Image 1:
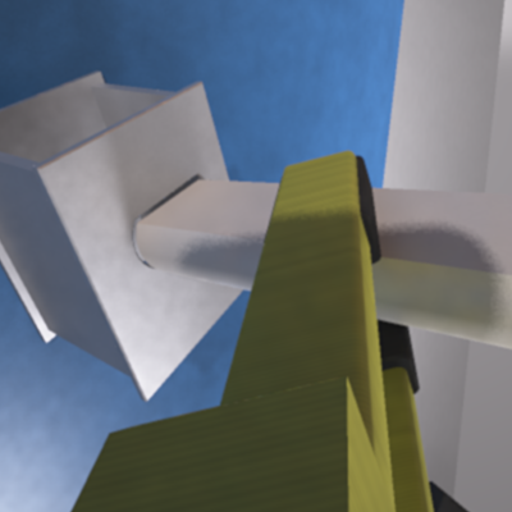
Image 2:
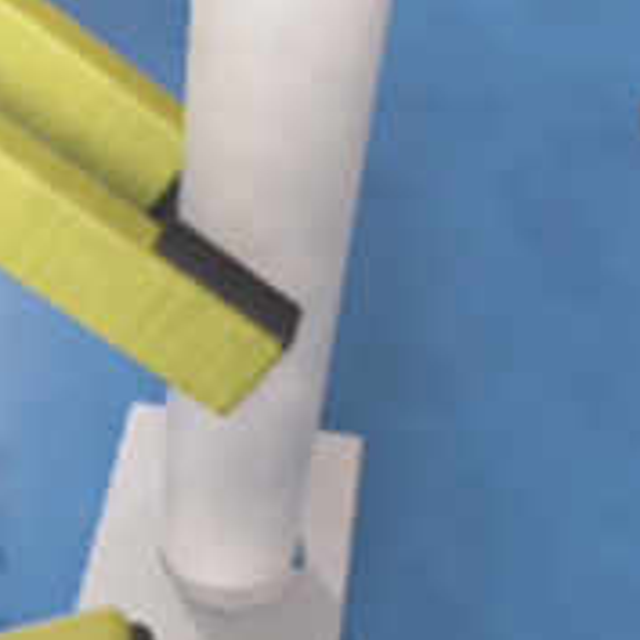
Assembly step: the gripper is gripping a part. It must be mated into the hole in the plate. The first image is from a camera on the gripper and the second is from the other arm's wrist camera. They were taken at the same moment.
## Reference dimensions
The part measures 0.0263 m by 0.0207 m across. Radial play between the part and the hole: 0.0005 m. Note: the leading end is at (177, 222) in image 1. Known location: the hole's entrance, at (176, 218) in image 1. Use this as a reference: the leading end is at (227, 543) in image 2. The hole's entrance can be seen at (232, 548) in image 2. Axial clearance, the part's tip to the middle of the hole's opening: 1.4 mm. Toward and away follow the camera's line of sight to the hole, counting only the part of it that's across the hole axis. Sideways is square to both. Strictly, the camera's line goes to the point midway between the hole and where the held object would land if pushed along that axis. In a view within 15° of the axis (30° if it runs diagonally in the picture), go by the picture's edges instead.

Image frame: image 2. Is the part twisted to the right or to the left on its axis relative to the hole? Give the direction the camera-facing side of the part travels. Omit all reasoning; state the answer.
Left

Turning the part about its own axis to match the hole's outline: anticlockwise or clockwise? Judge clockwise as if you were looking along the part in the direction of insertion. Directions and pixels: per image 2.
Anticlockwise

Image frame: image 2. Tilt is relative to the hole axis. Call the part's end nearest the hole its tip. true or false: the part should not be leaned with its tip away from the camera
false

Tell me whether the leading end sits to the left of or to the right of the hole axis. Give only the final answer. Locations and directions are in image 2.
Left

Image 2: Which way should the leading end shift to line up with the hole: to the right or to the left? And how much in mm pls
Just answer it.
1.1 mm right

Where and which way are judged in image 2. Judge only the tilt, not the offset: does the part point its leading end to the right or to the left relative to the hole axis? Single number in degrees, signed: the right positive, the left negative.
0
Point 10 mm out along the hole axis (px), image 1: (201, 226)
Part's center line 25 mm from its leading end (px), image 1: (238, 230)
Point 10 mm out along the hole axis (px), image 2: (235, 516)
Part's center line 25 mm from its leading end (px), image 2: (239, 441)
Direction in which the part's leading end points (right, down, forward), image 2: [-0.05, 0.72, 0.69]
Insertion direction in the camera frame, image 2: [-0.03, 0.59, 0.80]
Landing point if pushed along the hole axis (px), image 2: (226, 547)
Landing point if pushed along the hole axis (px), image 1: (173, 221)

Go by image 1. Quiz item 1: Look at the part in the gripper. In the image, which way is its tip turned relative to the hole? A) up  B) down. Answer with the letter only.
B

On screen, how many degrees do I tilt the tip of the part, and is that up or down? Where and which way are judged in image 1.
6°, up
